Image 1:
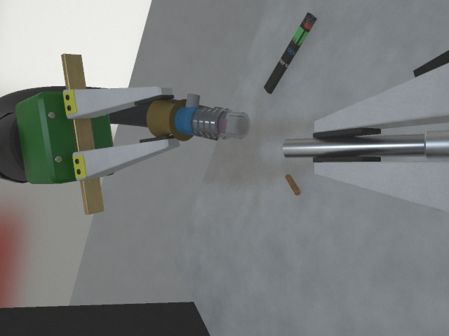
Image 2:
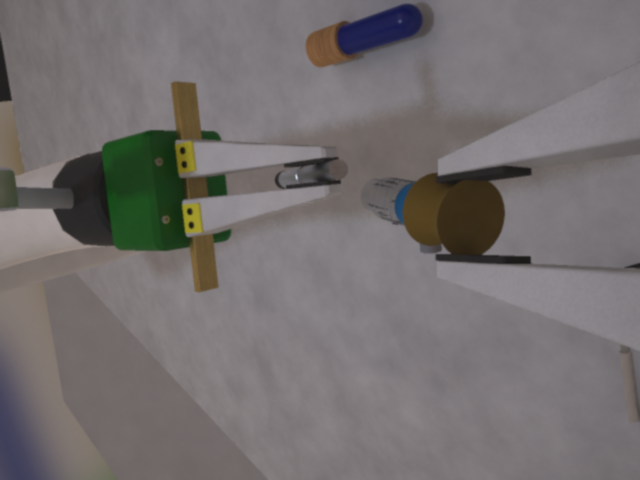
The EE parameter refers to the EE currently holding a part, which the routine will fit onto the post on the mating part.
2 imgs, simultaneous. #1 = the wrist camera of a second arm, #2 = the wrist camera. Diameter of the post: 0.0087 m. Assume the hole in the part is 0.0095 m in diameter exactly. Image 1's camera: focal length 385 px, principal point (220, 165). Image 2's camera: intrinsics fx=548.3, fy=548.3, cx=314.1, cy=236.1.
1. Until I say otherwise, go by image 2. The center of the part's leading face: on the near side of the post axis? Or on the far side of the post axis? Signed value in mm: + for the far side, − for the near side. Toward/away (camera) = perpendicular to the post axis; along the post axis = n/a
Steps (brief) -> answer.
Image 2: leading end at (375, 195), post at (338, 169)
Image 1: leading end at (242, 125), post at (286, 148)
Let g be the gap along the axis, d the offset away from image 2's camera, and s the offset downward in image 2
s ≈ 12.6 mm
In image 2 it looks 12.5 mm out along the axis: 0.32 g + 0.94 d - 0.08 s = 12.5
In image 1 it looks 21.9 mm out along the axis: 0.91 g - 0.41 d - 0.03 s = 21.9
Solving: g = 26.8 mm, d = 5.2 mm
Final answer: 5.2
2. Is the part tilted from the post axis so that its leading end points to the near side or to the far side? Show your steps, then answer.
Leading end at (375, 195)
50 mm back along its center line: (449, 213)
If it were straight, that would be at (436, 192)
The difference has a component of 12.1 px to the far side
At about 2.87 px/mm, that's 12.1 / 2.87 = 4.2 mm
Its back end leans asin(4.2 / 50) = 5° that way, so its leading end points to the near side
Final answer: near side
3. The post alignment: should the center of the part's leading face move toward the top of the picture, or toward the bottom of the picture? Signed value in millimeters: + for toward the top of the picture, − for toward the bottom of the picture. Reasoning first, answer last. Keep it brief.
Leading end at (375, 195), post at (338, 169)
Gap along the axis ≈ 26.8 mm
Pushed straight on, it lands at (352, 196)
Its miss has a component of 28.5 px toward the bottom of the picture
Scale that way ≈ 2.26 px/mm
Offset = 28.5 / 2.26 = 12.6 mm
Final answer: 12.6
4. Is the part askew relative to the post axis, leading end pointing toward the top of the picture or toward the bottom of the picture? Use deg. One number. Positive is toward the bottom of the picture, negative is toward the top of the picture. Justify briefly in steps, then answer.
Leading end at (375, 195)
50 mm back along its center line: (449, 213)
If it were straight, that would be at (436, 192)
The difference has a component of 22.0 px toward the bottom of the picture
At about 3.18 px/mm, that's 22.0 / 3.18 = 6.9 mm
Its back end leans asin(6.9 / 50) = 8° that way, so its leading end points toward the top of the picture
Final answer: -8
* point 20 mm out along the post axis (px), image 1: (249, 149)
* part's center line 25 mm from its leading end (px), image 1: (206, 122)
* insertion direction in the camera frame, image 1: [0.83, 0.00, -0.56]
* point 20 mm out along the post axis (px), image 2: (354, 166)
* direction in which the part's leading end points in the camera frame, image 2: [-0.37, -0.18, 0.91]
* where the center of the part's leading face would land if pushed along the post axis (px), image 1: (291, 122)
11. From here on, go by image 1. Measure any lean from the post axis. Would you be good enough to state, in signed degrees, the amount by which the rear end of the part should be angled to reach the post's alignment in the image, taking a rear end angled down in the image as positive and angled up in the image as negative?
+7°
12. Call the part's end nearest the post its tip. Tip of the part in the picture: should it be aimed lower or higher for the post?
higher
